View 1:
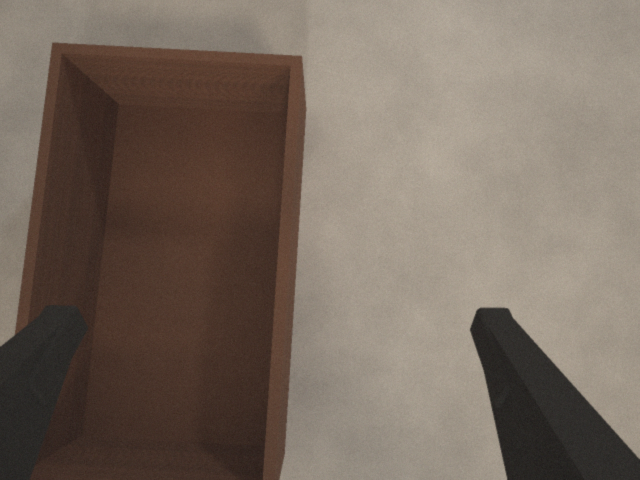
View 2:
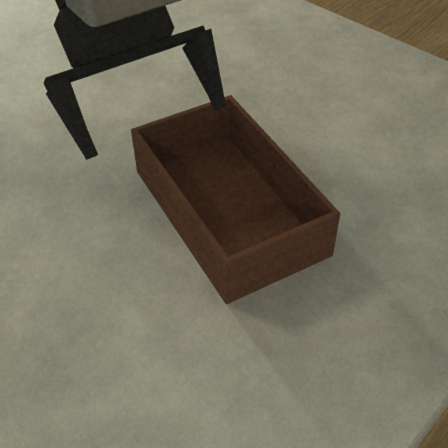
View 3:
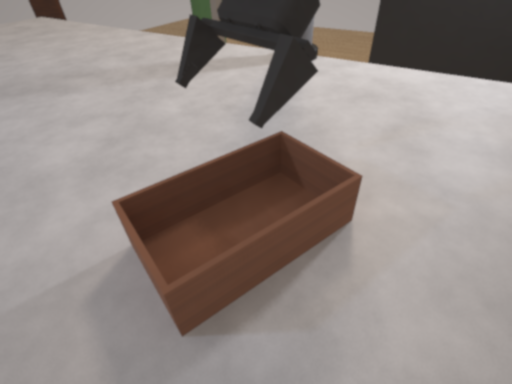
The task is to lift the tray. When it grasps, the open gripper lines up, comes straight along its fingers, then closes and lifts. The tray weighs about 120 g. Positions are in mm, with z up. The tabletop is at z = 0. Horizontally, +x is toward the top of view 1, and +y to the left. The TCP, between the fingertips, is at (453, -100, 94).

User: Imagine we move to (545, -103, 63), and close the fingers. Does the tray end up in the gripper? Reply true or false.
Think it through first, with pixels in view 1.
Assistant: Open fingertips: (161, 30) and (438, 31)
Their height above the table: 63 mm
Way in: clear.
Between the pads: nothing. They close 19 mm to the side of it.
Answer: false

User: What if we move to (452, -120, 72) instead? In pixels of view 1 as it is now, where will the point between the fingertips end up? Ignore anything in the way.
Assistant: (354, 317)

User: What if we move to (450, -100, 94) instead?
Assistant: (277, 331)
